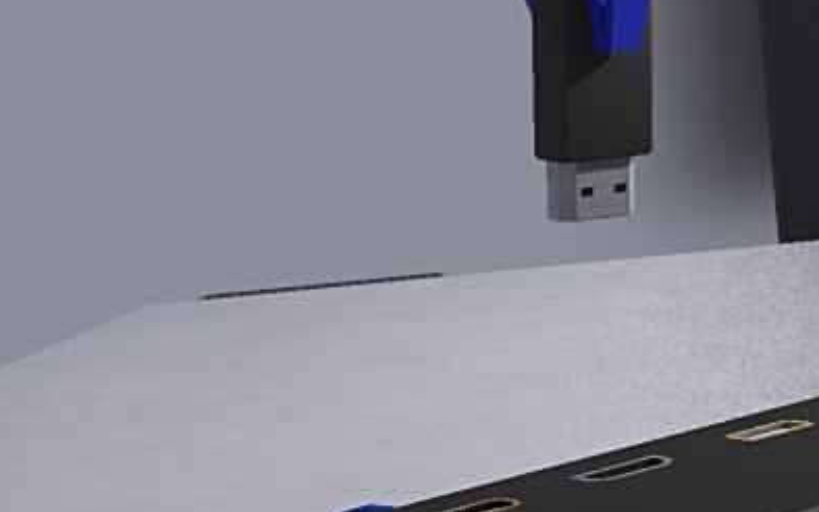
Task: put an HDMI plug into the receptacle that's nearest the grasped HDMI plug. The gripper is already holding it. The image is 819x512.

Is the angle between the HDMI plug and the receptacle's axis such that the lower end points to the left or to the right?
left
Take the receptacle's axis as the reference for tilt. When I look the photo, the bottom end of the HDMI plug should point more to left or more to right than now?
right
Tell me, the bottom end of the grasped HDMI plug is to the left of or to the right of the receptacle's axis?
left
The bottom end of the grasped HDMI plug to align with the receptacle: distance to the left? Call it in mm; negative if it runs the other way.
-1.0
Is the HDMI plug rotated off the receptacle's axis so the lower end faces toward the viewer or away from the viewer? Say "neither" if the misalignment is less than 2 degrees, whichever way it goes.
away
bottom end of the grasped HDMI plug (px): (595, 216)
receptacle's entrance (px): (626, 469)
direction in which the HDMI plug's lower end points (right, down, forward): [0.02, 0.98, 0.21]
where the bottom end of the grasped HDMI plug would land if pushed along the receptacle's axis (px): (620, 471)
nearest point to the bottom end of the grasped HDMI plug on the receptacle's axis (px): (601, 215)
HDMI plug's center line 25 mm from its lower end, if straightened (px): (578, 47)
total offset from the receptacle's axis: 1.3 mm
